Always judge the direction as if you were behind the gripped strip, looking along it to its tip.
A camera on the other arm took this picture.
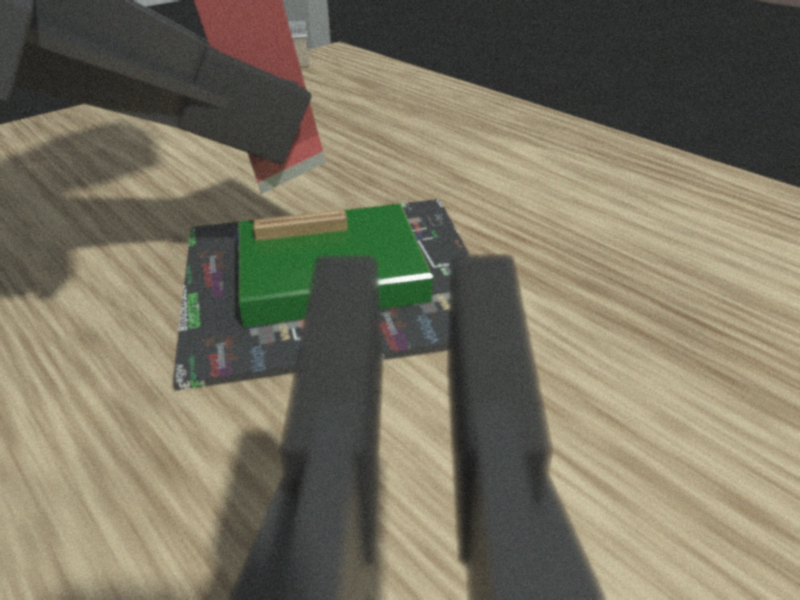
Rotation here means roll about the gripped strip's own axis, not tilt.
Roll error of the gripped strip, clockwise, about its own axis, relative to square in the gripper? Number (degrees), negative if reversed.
-14

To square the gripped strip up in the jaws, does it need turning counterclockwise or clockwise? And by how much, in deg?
14° clockwise
